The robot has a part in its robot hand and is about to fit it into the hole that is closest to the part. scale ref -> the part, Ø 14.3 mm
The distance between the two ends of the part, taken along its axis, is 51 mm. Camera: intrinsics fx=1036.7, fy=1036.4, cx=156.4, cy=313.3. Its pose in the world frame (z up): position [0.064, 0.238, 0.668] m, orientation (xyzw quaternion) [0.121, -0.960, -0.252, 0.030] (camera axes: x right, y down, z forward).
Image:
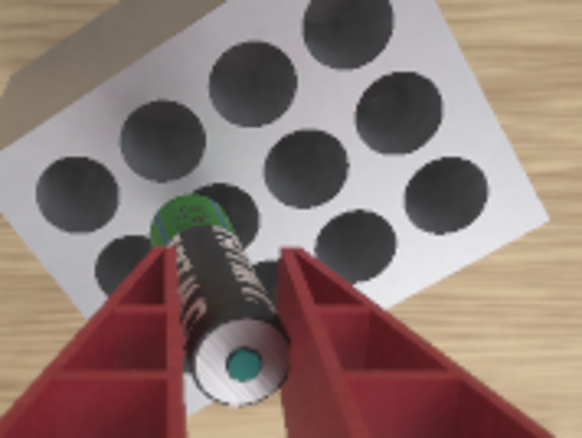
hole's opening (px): (218, 222)
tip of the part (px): (188, 231)
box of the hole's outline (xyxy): [177, 183, 259, 259]
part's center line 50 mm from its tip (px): (242, 362)
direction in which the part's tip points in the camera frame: [-0.12, -0.42, 0.90]
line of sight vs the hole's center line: 25°
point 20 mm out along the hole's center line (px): (224, 270)

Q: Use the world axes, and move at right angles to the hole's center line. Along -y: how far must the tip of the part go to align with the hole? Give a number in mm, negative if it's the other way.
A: -1

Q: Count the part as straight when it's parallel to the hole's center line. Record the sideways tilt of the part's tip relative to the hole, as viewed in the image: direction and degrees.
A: Left, 7°

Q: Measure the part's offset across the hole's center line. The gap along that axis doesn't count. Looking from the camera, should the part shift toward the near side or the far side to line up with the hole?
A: Far side

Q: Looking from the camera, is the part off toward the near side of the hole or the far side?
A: Near side

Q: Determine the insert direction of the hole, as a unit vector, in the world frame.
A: [0.00, 0.00, -1.00]

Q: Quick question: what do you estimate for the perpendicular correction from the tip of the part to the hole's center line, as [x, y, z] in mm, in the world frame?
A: [-6.2, 1.0, 0.0]

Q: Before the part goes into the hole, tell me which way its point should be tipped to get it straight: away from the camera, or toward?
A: Toward

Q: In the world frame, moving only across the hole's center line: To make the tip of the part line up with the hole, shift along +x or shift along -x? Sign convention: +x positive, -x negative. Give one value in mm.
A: -6
